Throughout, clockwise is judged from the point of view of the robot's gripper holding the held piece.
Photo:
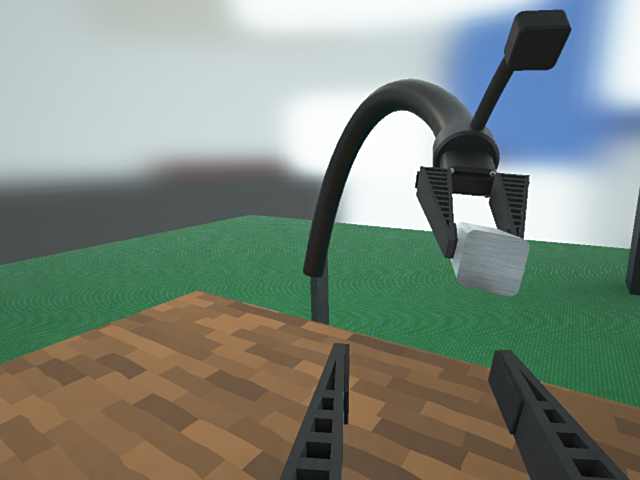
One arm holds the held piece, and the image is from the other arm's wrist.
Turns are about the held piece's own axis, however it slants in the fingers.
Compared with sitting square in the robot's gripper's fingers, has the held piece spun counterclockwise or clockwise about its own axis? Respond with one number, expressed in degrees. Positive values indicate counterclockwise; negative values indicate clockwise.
4
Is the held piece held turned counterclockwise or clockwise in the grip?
counterclockwise
